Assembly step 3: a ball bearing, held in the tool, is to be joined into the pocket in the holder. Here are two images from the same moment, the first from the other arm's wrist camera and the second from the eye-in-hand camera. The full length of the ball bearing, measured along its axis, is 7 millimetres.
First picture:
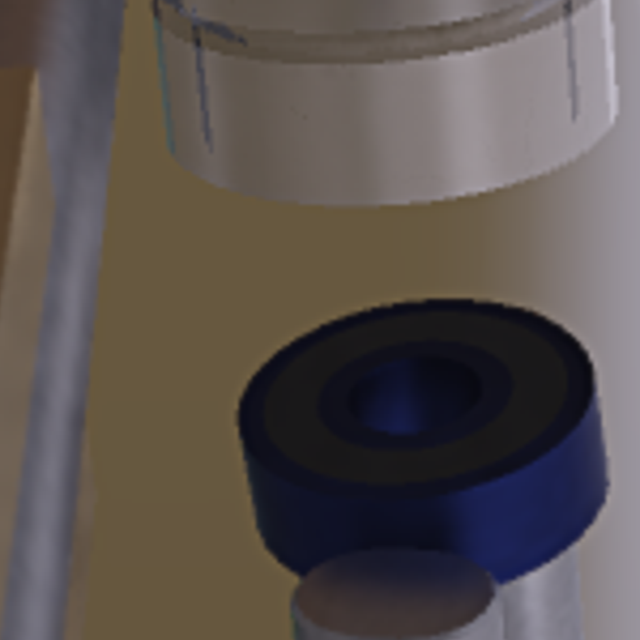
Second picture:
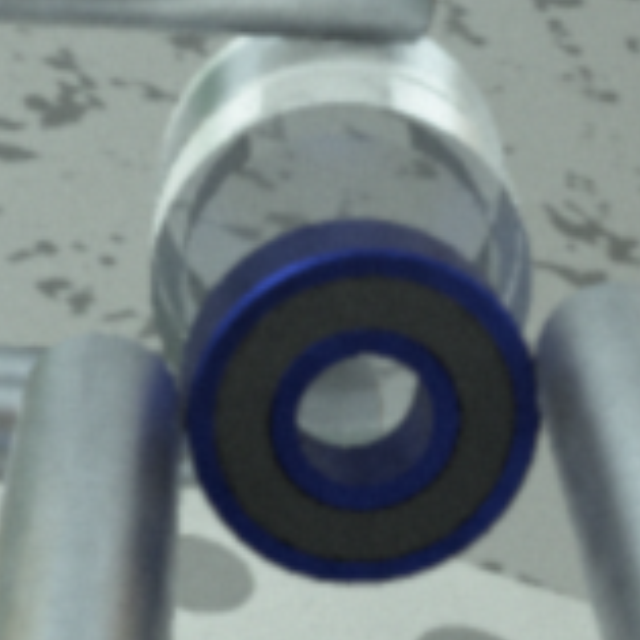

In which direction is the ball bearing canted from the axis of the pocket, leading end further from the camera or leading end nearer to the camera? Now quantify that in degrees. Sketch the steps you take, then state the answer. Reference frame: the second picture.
Leading end at [349, 383]
10 mm back along its center line: [373, 443]
If it were straight, that would be at [356, 453]
The difference has a component of 8.4 px nearer to the camera
At about 16.8 px/mm, that's 8.4 / 16.8 = 0.5 mm
Its back end leans asin(0.5 / 10) = 3° that way, so its leading end points further from the camera
Final answer: further, 3°
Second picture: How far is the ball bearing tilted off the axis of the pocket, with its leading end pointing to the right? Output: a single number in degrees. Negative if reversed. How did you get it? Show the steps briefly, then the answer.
Leading end at [349, 383]
10 mm back along its center line: [373, 443]
If it were straight, that would be at [356, 453]
The difference has a component of 18.2 px to the right
At about 18.38 px/mm, that's 18.2 / 18.38 = 1.0 mm
Its back end leans asin(1.0 / 10) = 6° that way, so its leading end points to the left
Final answer: -6
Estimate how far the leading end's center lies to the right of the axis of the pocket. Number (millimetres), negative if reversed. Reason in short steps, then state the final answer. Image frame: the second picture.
Leading end at [349, 383], pocket at [340, 285]
Gap along the axis ≈ 16.6 mm
Pushed straight in, it lands at [340, 285]
Its miss has a component of 0.1 px to the left
Scale that way ≈ 15.7 px/mm
Offset = 0.1 / 15.7 = 0.0 mm
Final answer: 0.0
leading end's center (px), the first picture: [414, 393]
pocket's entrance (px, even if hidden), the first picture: [389, 114]
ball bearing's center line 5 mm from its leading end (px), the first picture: [427, 470]
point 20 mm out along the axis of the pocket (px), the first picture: [419, 449]
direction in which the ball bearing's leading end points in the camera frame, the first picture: [-0.17, -0.93, -0.32]
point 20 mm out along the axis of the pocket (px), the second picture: [352, 406]
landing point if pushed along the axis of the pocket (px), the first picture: [390, 114]
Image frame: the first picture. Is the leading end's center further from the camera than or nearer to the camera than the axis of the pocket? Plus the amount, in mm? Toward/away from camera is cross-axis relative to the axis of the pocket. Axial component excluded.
0.0 mm
